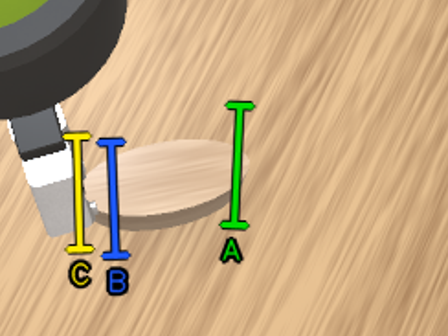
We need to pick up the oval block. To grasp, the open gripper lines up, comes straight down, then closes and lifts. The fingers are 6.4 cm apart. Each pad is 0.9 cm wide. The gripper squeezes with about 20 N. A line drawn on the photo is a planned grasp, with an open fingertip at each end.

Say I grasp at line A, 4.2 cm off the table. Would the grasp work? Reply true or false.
false
